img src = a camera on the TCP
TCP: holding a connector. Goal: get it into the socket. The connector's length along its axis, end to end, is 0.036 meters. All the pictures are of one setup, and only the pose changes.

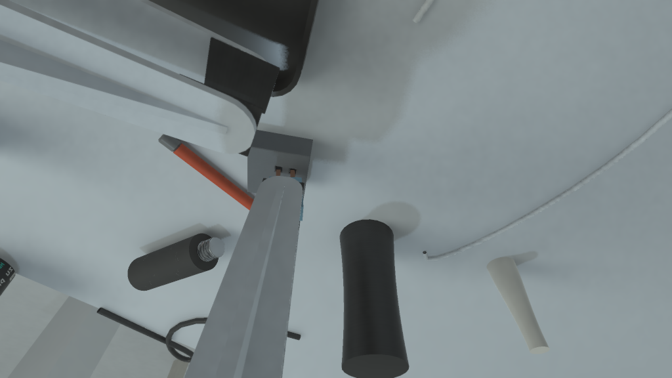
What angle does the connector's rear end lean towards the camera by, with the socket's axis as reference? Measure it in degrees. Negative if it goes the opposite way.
5
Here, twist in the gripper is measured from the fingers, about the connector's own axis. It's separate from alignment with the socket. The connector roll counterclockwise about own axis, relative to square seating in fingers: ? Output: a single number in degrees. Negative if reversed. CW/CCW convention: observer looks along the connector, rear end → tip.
0
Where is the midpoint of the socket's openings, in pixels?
(285, 170)
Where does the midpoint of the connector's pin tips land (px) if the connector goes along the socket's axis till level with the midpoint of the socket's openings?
(285, 170)
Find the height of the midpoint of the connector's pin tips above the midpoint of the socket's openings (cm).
0.10 cm

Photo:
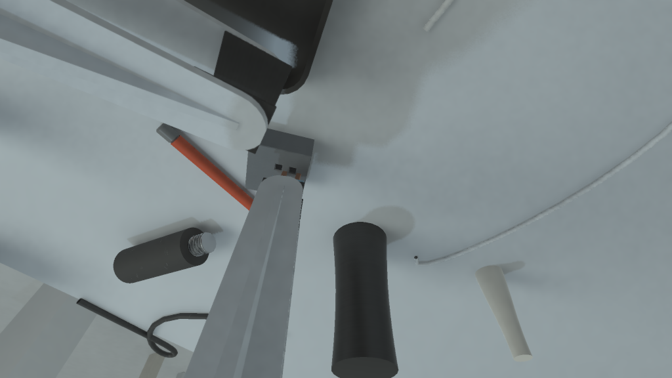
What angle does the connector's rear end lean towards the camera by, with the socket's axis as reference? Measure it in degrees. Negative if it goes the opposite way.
5
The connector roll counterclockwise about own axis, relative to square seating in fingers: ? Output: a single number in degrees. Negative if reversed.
0
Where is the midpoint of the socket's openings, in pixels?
(285, 169)
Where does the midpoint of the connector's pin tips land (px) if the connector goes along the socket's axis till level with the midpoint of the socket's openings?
(291, 173)
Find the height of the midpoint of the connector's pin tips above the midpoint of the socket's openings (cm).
0.06 cm

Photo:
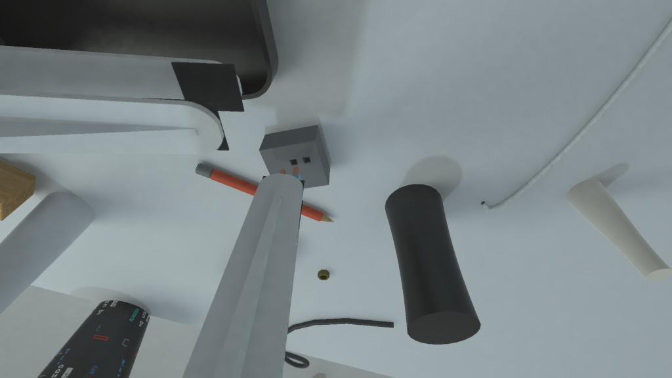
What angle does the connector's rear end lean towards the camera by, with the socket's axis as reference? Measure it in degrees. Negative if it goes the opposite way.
0
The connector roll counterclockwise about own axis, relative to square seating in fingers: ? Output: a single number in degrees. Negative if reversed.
21
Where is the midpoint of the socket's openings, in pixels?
(300, 161)
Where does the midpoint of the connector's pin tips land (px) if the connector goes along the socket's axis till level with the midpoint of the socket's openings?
(292, 158)
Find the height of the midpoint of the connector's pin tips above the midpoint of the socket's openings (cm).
1.10 cm

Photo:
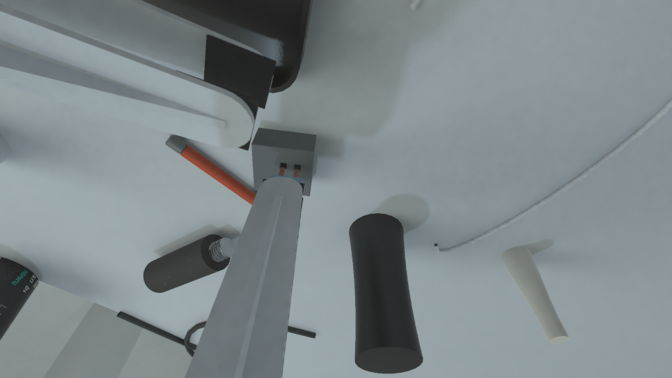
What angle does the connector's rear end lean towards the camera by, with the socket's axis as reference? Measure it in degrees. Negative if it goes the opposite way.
0
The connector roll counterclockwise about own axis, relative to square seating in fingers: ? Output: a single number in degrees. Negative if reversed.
0
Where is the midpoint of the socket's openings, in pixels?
(290, 166)
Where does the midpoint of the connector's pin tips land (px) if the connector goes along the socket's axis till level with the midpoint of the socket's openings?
(290, 166)
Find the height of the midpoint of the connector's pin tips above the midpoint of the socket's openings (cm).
0.29 cm
